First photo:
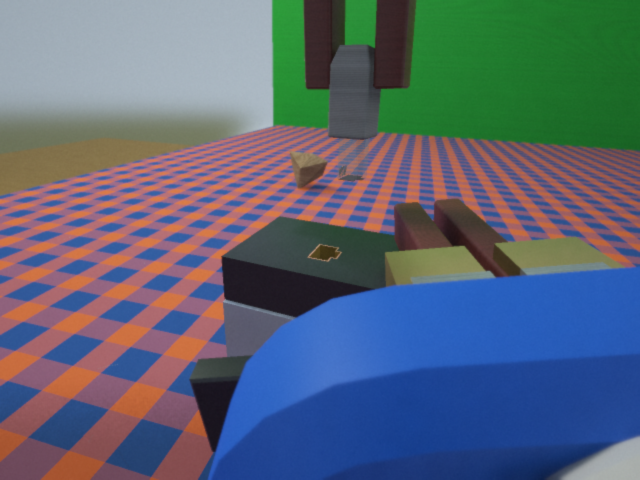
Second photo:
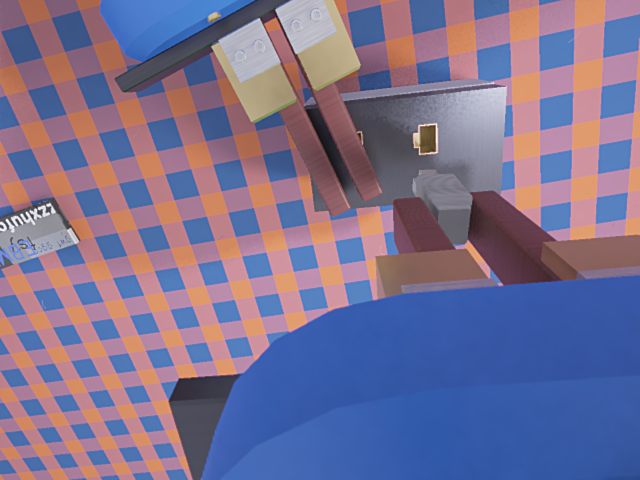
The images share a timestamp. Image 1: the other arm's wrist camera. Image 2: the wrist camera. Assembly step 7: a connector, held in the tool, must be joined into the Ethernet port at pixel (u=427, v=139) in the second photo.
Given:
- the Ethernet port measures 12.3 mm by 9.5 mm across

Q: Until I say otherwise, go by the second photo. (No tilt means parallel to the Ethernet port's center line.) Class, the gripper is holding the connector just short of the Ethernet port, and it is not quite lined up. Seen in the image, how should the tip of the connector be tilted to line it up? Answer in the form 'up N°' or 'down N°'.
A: down 1.7°
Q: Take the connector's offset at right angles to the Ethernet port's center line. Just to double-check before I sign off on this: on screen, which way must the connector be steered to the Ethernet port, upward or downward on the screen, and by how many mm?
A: Upward, 13 mm
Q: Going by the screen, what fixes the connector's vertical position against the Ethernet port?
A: Bring it higher
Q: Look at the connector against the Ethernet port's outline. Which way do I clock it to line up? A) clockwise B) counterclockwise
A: B
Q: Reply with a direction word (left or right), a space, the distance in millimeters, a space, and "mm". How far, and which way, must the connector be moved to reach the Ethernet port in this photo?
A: right 4 mm
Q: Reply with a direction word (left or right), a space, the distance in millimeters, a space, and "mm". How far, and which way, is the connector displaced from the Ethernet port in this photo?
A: left 4 mm
